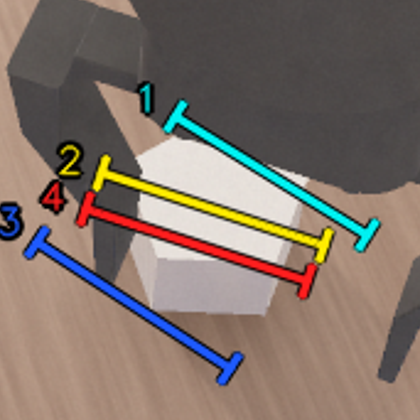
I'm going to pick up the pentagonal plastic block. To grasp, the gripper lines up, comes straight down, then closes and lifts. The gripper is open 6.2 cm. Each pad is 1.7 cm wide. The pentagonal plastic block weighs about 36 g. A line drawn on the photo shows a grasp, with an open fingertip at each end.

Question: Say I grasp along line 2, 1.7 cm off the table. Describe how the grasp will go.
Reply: It's held firmly, and lifts cleanly.
